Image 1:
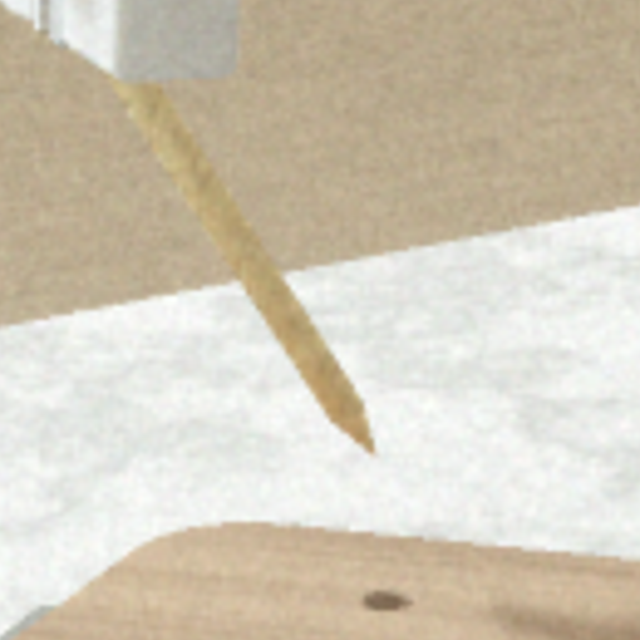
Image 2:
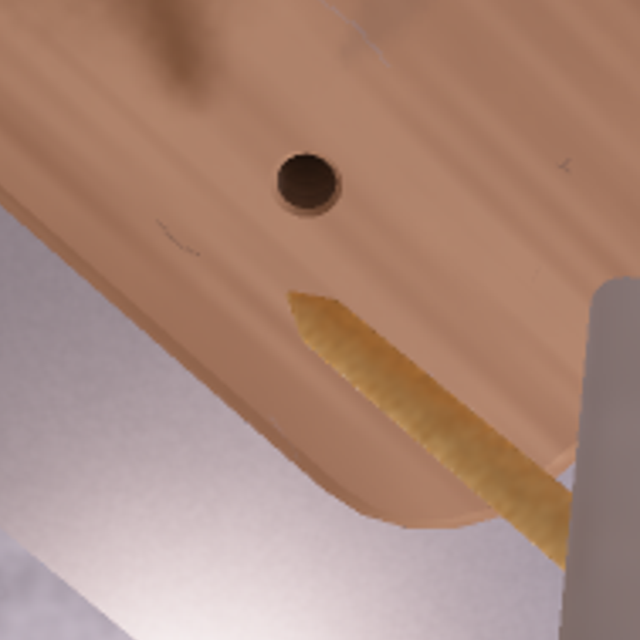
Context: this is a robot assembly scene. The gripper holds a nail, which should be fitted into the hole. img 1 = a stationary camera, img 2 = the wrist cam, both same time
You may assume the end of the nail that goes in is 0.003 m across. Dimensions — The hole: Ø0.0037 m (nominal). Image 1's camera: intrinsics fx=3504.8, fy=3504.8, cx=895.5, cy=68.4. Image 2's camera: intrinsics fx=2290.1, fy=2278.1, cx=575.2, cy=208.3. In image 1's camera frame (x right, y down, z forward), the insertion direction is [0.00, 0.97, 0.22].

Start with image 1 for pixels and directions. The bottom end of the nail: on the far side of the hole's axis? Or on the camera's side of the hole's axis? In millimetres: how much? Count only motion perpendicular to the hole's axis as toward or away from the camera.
Far side, 2 mm
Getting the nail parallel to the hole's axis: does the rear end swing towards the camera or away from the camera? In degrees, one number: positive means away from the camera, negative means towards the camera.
+11
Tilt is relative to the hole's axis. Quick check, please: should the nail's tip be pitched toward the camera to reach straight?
Yes
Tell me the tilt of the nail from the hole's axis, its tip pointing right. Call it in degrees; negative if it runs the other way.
+27
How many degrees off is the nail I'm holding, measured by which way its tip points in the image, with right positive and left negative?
27°
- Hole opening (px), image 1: (389, 599)
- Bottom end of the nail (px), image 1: (374, 453)
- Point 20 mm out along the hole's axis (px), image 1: (381, 359)
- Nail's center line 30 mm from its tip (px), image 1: (182, 156)
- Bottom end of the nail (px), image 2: (289, 294)
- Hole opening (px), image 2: (306, 183)
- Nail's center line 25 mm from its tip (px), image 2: (500, 474)
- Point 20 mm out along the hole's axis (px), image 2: (277, 314)
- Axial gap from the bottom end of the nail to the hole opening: 11 mm
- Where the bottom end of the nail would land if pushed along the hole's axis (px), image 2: (304, 221)
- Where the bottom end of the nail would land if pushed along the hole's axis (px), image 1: (378, 589)
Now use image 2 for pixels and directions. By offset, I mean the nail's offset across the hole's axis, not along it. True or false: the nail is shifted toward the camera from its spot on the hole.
False
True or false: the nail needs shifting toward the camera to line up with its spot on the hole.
True
